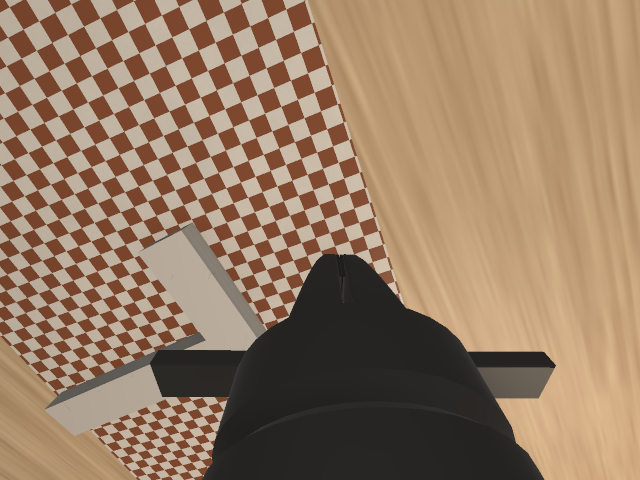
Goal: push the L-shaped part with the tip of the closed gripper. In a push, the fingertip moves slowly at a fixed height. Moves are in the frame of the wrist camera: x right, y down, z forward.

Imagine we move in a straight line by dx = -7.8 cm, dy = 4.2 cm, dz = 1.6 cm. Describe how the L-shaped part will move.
It slides along with almost no turn.

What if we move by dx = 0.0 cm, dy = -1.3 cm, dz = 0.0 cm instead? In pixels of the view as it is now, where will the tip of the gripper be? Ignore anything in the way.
(338, 241)

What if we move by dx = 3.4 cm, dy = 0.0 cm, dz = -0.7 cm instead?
(408, 267)

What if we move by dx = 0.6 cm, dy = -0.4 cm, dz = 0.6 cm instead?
(348, 258)
